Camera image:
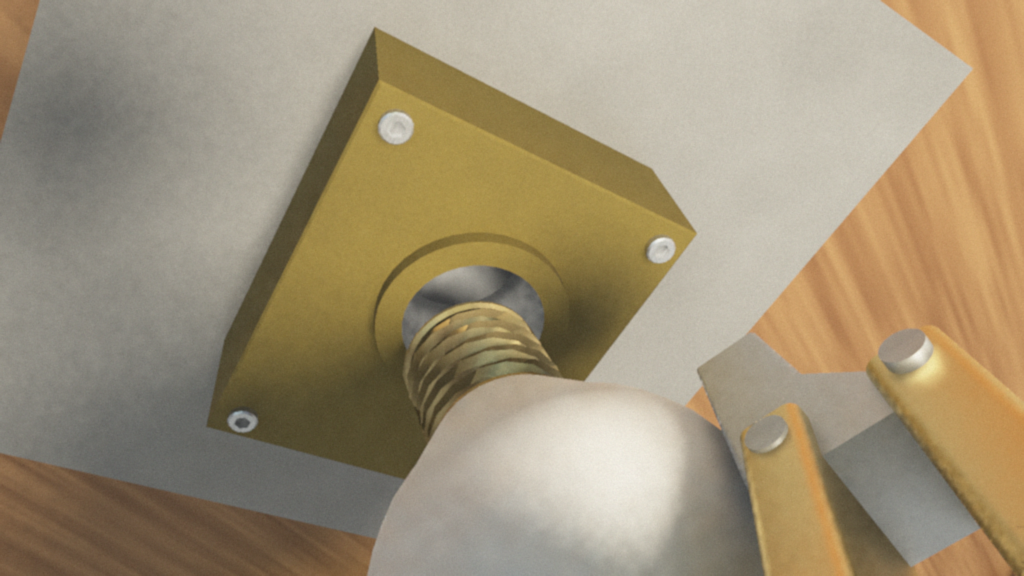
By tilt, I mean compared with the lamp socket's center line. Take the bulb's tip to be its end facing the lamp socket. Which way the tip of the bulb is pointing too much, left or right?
It points too much to the left.
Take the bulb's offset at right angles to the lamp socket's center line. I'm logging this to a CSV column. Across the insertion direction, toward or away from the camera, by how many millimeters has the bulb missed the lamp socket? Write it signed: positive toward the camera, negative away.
-4.6
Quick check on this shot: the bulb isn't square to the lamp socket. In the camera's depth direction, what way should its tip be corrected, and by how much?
Toward the camera, 5°
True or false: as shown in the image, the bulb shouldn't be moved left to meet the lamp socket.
True
